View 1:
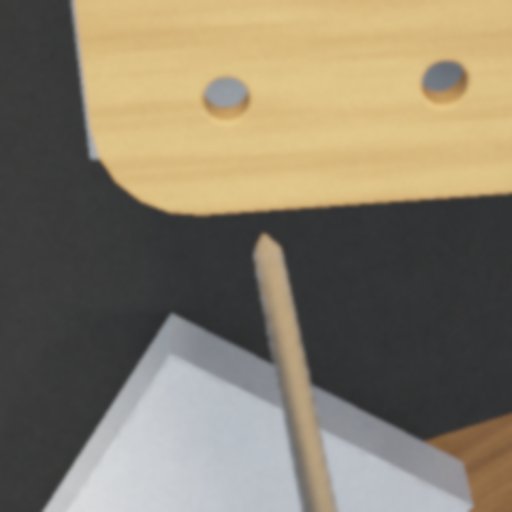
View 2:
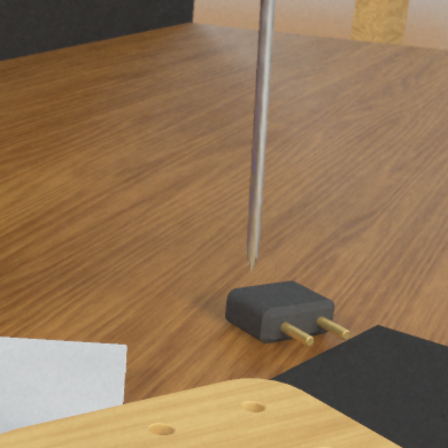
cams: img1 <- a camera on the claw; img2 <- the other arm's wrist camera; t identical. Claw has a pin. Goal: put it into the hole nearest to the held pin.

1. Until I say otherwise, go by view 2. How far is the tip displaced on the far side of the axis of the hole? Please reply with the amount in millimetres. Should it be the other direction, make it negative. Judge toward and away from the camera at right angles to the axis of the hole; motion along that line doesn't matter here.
-1
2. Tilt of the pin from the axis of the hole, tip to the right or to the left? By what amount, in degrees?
2.6 degrees right
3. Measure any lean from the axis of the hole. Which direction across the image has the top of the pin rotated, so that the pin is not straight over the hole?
Left
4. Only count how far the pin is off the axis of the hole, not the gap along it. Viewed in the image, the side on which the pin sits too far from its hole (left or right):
Left
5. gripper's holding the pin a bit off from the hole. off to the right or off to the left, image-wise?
to the left
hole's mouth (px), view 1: (226, 100)
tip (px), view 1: (264, 236)
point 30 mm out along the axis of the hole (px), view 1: (230, 233)
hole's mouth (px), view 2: (253, 406)
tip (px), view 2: (251, 271)
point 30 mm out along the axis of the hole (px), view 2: (270, 258)
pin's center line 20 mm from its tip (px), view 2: (257, 163)
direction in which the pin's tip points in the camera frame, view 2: [-0.01, 0.89, 0.46]
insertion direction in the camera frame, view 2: [-0.06, 0.90, 0.44]
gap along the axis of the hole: 27 mm
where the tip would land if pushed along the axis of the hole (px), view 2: (236, 405)
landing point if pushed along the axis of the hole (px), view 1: (255, 115)
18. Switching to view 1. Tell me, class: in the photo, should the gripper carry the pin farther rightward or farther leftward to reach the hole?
It should carry it farther leftward.
